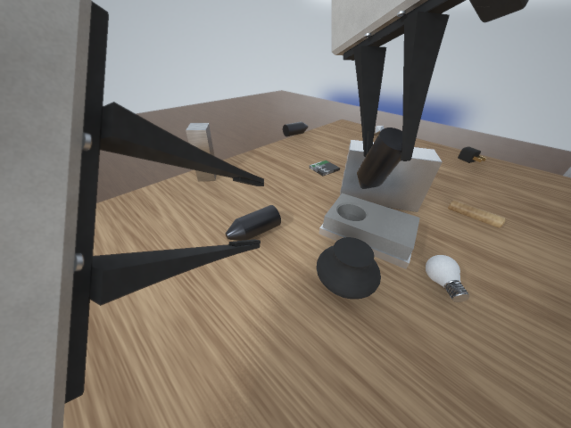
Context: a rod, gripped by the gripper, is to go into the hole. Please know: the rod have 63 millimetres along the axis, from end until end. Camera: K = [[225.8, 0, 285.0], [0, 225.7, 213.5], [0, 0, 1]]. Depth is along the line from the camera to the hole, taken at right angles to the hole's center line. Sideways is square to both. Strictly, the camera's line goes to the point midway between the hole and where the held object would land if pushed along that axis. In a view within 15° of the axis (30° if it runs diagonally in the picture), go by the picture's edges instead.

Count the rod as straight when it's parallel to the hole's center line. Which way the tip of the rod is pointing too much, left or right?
It points too much to the left.
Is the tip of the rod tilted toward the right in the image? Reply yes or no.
no
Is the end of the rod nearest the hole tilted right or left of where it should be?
left
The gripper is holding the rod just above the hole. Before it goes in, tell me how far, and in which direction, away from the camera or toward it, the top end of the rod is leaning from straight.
17 degrees, toward the camera
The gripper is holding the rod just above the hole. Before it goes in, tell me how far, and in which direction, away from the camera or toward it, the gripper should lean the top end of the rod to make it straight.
17 degrees, away from the camera
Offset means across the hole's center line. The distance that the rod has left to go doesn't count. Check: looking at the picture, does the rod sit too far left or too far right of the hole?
Too far right
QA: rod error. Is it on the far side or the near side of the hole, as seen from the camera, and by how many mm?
Near side, 4.1 mm
